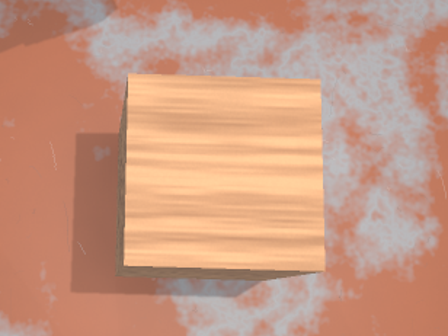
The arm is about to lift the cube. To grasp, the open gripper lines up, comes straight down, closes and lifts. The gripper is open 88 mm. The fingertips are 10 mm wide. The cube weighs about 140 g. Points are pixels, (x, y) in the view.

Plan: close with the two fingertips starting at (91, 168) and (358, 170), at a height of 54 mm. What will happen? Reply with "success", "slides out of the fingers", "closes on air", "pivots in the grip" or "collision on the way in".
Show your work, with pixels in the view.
Way in: clear.
The fingers overlap it by 8 mm from their tips.
Width at the pads: 62 mm
Once gripped, the pads press on it head-on.
Weight: about 140 g
Center of mass: (204, 190), 2 mm horizontally from the middle of where it's gripped
The pads can hold that.
Answer: success
